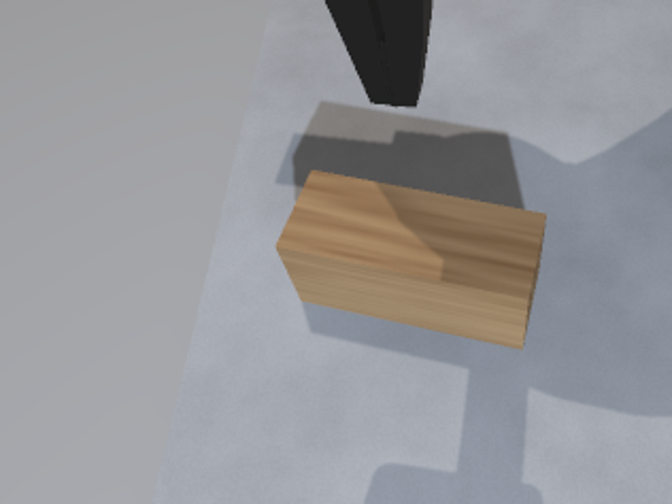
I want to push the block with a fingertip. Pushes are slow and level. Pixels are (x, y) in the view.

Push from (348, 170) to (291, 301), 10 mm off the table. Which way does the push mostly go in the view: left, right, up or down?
down

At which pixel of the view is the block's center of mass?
(417, 259)

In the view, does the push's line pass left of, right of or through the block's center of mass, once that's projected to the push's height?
Left of it

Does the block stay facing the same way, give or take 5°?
No
